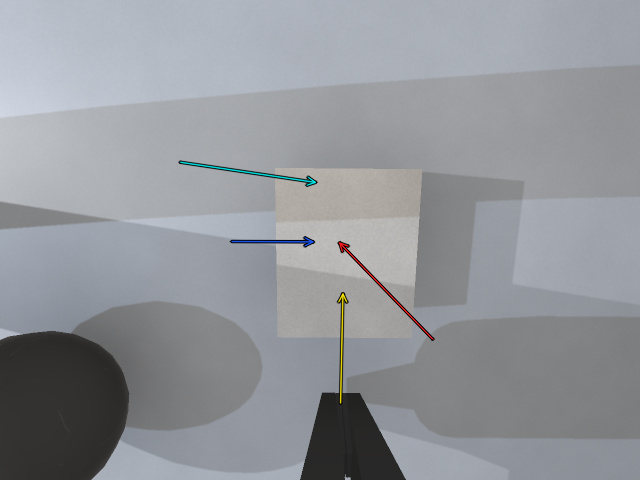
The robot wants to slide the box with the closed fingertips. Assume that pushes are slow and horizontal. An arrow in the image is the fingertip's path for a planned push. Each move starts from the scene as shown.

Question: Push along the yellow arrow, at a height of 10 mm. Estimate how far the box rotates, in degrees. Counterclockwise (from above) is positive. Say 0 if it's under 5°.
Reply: 0

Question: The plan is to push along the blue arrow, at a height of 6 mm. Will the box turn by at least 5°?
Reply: No.
